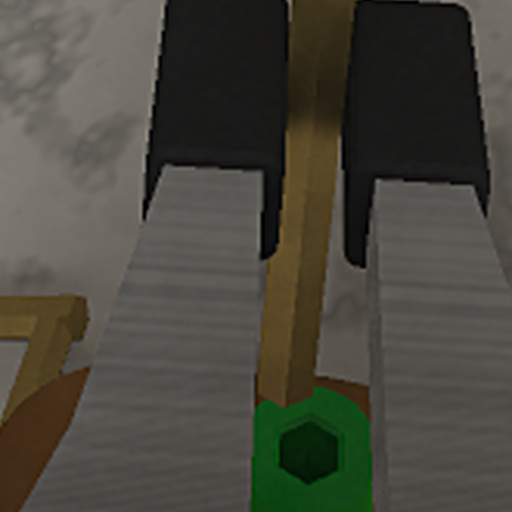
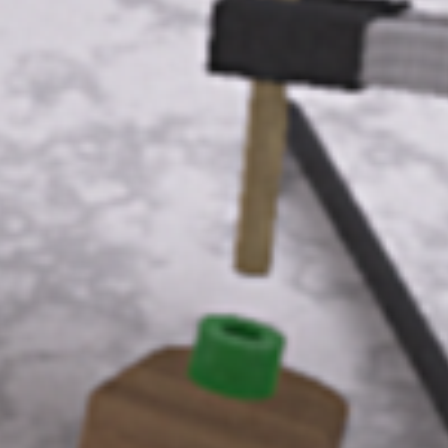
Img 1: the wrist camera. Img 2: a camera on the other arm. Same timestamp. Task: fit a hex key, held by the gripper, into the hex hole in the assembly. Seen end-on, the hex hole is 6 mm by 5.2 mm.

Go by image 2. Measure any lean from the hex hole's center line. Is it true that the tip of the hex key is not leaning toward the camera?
No

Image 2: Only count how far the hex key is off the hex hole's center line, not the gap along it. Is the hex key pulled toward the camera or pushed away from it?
pulled

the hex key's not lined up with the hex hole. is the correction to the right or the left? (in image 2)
to the right

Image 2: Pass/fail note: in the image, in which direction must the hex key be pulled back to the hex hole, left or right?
Right

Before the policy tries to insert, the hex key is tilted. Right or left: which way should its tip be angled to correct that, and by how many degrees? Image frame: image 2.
Left, 7 degrees

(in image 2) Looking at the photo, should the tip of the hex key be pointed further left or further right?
It should be pointed further left.

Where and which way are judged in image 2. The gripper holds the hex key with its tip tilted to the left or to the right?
The tip is tilted to the right.
